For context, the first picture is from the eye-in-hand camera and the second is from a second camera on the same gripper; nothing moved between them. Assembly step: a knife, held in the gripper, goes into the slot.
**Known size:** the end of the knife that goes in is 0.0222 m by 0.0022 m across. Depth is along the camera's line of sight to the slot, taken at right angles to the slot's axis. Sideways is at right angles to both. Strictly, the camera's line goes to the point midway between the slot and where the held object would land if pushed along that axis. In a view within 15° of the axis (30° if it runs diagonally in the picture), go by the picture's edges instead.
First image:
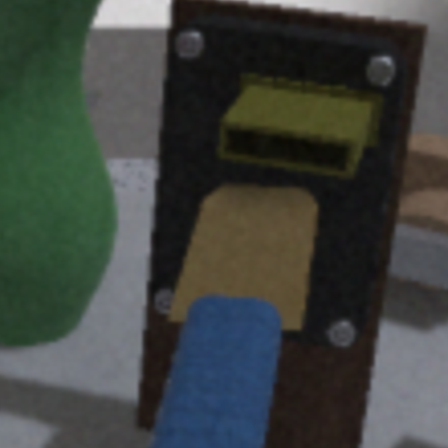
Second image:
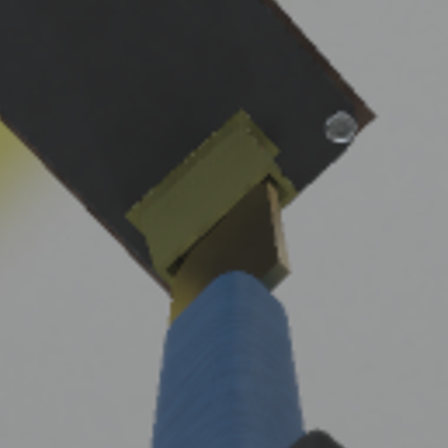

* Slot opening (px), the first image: (286, 149)
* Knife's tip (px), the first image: (264, 189)
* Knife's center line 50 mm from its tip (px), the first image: (234, 323)
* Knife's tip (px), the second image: (225, 220)
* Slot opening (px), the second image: (227, 231)
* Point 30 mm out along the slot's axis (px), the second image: (258, 294)
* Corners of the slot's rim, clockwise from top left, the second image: (165, 269), (269, 172), (289, 194), (185, 290)
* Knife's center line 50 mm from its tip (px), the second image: (226, 329)
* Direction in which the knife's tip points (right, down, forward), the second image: [-0.03, -0.04, 1.00]
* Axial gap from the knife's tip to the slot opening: 10 mm
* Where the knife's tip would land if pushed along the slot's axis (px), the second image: (215, 202)
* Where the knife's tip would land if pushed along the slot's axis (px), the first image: (273, 173)
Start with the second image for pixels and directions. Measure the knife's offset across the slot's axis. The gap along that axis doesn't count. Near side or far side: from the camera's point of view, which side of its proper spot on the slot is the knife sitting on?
Near side
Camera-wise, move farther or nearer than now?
Farther
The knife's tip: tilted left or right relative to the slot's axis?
Right
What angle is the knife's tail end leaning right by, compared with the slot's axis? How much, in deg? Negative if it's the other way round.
-7.2
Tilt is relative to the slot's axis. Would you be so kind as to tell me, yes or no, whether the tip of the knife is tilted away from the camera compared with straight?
Yes
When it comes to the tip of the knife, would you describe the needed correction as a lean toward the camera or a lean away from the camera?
Toward
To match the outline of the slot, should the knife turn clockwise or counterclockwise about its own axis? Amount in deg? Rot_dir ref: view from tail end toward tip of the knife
Clockwise, 4.6 degrees
